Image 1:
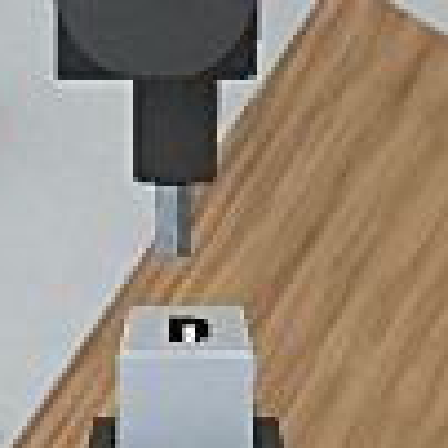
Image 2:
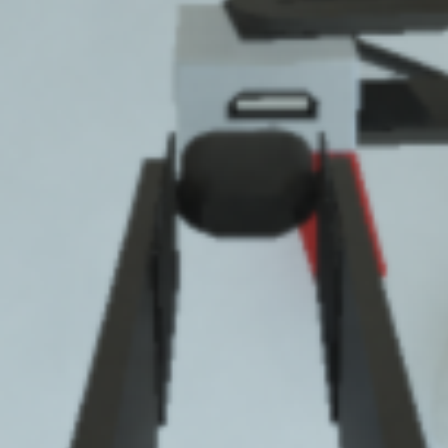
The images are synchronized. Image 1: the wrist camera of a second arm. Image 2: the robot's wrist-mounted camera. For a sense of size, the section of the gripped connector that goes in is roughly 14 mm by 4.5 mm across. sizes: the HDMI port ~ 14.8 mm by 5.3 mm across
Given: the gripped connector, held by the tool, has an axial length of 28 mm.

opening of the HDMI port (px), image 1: [189, 329]
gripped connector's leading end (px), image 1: [172, 251]
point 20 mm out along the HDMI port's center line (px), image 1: [189, 166]
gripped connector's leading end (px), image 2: [246, 139]
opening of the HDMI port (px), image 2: [273, 105]
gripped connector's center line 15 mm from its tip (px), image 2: [247, 178]
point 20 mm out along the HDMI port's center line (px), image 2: [278, 154]
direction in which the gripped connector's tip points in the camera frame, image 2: [-0.01, -0.40, 0.92]
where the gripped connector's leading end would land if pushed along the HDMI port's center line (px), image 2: [245, 118]
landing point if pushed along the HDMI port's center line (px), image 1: [172, 322]

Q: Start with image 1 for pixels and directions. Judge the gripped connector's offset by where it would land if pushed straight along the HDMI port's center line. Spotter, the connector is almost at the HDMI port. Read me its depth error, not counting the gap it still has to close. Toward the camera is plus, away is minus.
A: -4 mm

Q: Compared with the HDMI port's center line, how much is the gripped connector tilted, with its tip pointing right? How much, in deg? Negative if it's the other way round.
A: -1

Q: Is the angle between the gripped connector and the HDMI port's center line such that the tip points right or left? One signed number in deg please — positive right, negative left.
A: -1

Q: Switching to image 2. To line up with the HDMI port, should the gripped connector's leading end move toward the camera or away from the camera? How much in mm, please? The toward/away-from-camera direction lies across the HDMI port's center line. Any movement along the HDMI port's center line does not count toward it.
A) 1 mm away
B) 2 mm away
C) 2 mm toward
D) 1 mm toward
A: C

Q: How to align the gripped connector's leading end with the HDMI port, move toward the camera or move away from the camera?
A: toward
